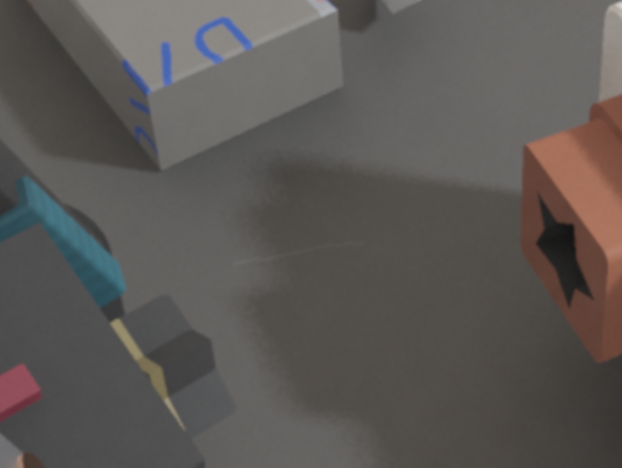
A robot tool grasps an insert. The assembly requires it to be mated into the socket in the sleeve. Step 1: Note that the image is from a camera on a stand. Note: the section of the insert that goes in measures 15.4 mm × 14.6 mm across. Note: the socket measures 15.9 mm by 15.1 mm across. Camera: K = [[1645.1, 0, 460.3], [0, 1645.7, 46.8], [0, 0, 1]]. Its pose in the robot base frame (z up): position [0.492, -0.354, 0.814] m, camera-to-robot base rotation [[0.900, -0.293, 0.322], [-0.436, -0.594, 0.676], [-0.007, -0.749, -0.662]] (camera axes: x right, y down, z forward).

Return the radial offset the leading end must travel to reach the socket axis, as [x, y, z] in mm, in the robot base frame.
[0.0, 0.1, -6.3]

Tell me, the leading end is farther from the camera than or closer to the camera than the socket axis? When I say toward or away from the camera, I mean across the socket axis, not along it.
Closer

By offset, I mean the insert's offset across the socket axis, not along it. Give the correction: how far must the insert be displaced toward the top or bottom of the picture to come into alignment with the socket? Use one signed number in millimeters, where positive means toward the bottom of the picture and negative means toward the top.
+3.8 mm

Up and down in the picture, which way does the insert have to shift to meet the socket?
Down

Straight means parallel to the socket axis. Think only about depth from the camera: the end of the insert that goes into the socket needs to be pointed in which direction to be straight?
Toward the camera

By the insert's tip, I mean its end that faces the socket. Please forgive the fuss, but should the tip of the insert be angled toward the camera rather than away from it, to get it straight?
Yes

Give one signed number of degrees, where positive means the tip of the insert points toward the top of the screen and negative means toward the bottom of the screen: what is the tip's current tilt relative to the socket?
10

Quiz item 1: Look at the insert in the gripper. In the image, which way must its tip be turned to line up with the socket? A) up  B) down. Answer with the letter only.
B

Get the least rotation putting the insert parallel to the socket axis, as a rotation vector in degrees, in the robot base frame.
[0, 0, -12]

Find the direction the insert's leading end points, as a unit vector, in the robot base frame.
[0.98, 0.21, 0.00]

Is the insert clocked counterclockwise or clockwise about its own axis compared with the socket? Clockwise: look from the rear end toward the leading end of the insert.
Clockwise

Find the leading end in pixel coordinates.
(199, 355)

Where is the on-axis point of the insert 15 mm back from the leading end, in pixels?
(79, 425)

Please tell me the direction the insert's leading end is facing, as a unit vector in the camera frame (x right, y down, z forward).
[0.79, -0.42, 0.46]

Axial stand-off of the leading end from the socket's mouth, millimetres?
46.3 mm

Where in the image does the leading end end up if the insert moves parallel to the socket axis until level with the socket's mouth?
(563, 219)

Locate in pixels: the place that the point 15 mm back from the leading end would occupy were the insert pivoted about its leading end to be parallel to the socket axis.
(68, 403)

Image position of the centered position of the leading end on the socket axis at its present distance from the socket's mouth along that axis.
(205, 388)
